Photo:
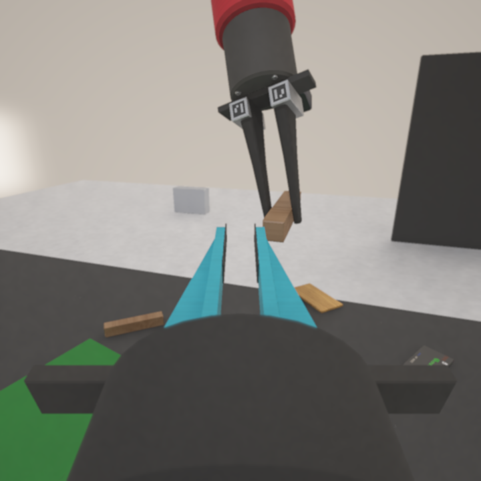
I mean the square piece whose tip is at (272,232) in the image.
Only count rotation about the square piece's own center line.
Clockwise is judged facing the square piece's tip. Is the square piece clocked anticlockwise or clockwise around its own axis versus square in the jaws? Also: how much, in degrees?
18.4° clockwise

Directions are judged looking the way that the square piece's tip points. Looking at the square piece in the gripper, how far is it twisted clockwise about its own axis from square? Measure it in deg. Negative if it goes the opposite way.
-18.4

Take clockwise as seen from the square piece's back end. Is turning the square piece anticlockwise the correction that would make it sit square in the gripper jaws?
no
